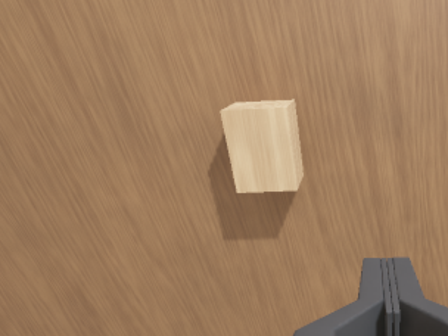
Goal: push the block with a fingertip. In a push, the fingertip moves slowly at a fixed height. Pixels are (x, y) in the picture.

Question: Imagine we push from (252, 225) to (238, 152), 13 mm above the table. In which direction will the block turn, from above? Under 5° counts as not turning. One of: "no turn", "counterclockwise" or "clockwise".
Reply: clockwise
